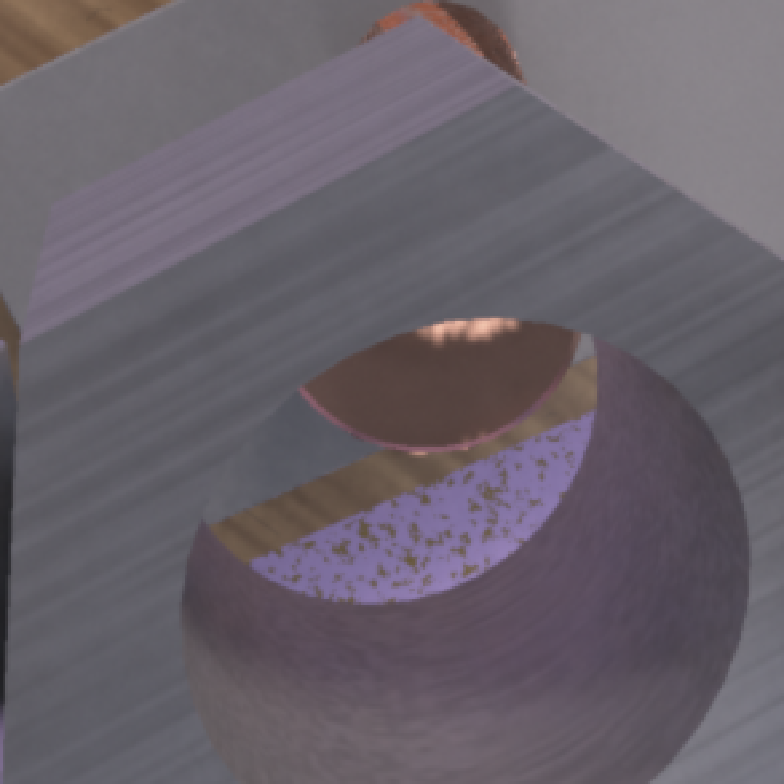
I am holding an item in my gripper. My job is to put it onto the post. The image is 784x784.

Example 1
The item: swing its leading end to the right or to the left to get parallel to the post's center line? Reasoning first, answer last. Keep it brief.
Leading end at (389, 399)
20 mm back along its center line: (472, 594)
If it were straight, that would be at (369, 588)
The difference has a component of 104.1 px to the right
At about 23.58 px/mm, that's 104.1 / 23.58 = 4.4 mm
Its tail end leans asin(4.4 / 20) = 13° that way, so its leading end points to the left
=> Right
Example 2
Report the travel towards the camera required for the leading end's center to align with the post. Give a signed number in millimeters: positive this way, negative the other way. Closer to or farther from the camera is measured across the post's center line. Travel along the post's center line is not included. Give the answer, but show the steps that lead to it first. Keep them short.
Leading end at (389, 399), post at (423, 301)
Gap along the axis ≈ 19.5 mm
Pushed straight on, it lands at (400, 290)
Its miss has a component of 8.9 px nearer to the camera
Scale that way ≈ 13.64 px/mm
Offset = 8.9 / 13.64 = 0.7 mm
=> -0.7
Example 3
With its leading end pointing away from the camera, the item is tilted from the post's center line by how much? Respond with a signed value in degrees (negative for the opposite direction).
0
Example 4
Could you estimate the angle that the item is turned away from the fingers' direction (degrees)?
13°
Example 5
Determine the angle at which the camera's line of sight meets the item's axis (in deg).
26°
